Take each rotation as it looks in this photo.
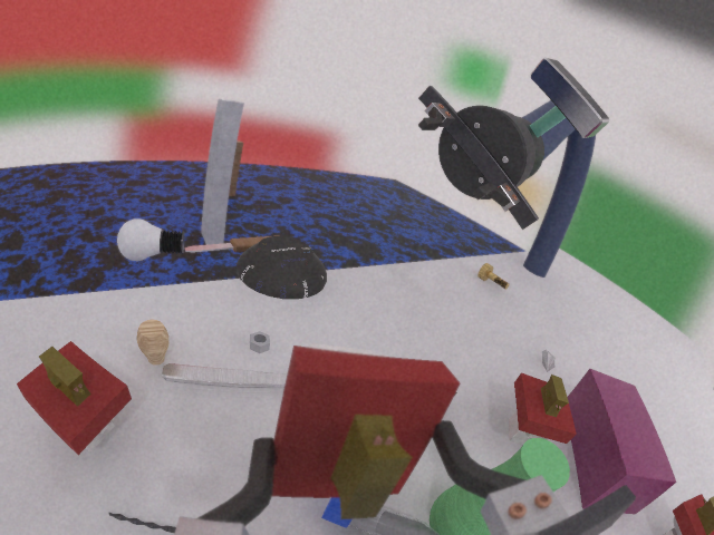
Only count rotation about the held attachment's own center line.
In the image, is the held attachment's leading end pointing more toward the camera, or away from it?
Away
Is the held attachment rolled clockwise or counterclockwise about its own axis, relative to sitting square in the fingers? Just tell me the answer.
Clockwise
